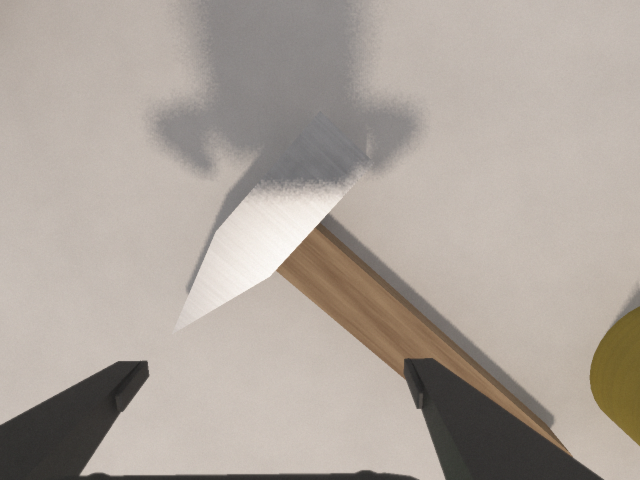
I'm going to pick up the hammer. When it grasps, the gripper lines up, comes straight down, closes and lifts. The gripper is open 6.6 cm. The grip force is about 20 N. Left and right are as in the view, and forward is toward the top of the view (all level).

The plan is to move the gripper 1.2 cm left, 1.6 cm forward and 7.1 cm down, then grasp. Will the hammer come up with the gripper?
No.

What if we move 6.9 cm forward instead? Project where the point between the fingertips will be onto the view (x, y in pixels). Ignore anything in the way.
(268, 80)
